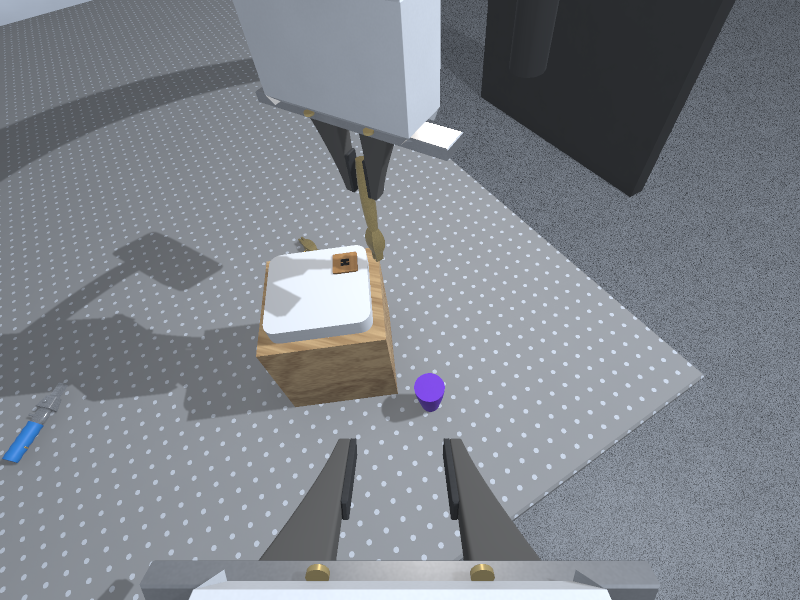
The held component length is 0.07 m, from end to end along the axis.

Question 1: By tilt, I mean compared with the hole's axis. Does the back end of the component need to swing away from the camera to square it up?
No
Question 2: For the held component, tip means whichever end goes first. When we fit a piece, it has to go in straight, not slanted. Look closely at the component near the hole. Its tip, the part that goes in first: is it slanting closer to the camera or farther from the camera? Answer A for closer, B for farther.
A
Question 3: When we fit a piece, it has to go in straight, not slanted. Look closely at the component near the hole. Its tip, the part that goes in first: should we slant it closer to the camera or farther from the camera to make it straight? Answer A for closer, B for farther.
B
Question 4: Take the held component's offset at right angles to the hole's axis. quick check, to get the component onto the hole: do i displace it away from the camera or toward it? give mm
away from the camera, 6.9 mm
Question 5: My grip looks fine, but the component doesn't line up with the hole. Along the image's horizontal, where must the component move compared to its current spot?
To the left of it.
